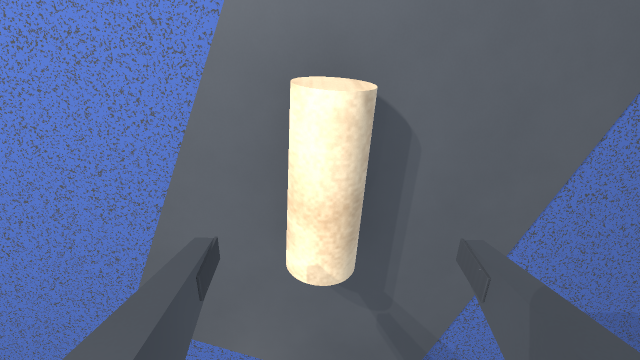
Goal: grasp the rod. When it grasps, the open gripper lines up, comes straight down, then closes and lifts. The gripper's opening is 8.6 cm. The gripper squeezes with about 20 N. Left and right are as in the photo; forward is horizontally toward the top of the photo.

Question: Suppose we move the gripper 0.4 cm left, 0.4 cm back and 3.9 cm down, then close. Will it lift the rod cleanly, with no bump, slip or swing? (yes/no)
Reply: no

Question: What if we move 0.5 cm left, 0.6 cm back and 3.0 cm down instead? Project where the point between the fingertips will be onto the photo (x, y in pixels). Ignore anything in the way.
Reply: (322, 219)

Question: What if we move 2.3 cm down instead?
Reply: (335, 215)
